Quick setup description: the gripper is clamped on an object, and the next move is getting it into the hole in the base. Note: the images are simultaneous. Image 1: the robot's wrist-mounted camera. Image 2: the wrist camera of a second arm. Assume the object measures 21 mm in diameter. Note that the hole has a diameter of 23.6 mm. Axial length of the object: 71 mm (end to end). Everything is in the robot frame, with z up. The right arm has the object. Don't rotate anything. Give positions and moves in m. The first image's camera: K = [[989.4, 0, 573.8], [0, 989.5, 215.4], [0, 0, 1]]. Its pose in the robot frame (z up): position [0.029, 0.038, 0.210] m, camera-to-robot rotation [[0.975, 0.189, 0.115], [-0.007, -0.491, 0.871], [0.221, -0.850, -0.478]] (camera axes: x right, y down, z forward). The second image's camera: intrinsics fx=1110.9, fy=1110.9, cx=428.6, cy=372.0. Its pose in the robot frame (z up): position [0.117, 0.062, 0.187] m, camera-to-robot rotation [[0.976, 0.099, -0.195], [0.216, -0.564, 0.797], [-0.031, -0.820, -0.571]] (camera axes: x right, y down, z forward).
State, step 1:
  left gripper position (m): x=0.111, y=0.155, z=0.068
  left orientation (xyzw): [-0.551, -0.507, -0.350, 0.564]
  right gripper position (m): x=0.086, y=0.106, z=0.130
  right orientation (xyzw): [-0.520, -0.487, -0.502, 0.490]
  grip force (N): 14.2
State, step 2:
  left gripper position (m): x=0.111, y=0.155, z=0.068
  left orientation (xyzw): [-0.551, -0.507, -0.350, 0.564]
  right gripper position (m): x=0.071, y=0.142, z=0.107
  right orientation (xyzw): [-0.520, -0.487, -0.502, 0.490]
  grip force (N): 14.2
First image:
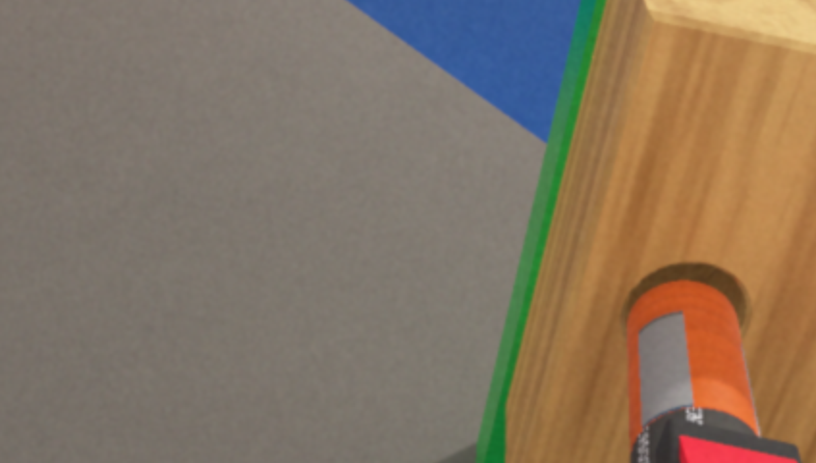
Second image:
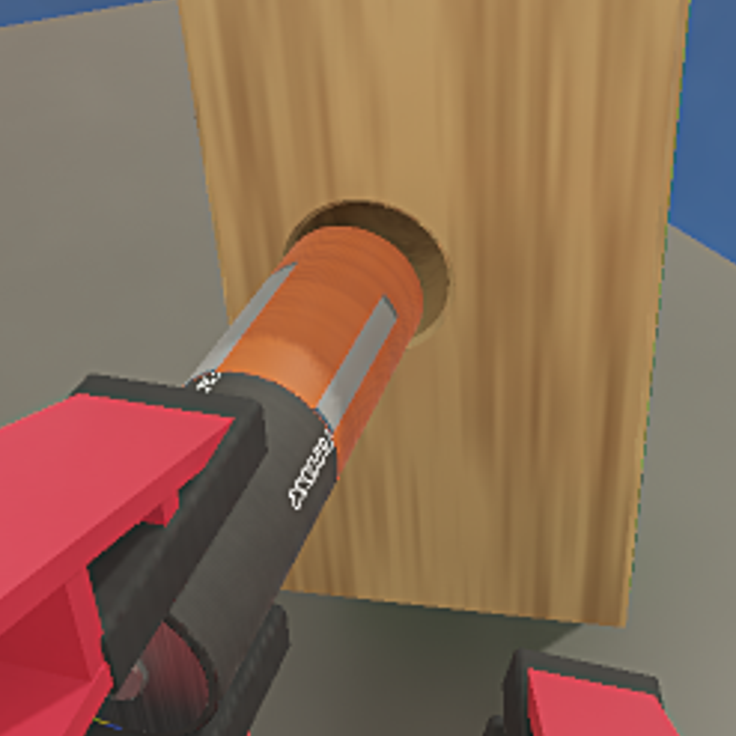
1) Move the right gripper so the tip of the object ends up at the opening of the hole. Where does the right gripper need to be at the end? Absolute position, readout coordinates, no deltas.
x=0.072, y=0.146, z=0.107
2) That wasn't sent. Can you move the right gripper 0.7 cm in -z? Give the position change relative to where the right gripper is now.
x=0.000, y=0.000, z=-0.007
